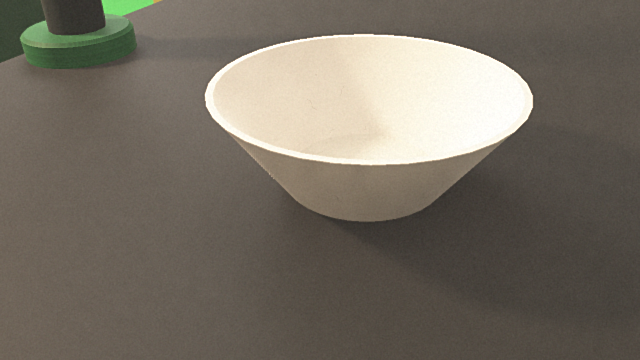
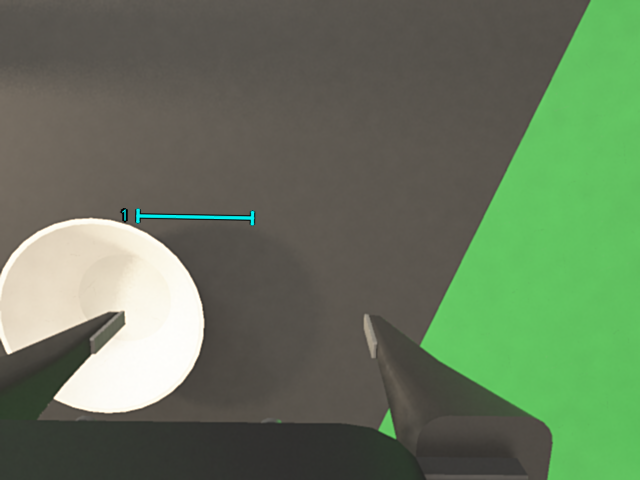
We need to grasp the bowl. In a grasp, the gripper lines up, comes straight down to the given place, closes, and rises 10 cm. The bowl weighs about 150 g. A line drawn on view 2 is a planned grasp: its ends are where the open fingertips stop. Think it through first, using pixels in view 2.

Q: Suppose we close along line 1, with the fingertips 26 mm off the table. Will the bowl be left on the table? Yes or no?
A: Open fingertips: (137, 215) and (252, 218)
Way in: a finger hits the bowl at (123, 225).
Answer: Yes
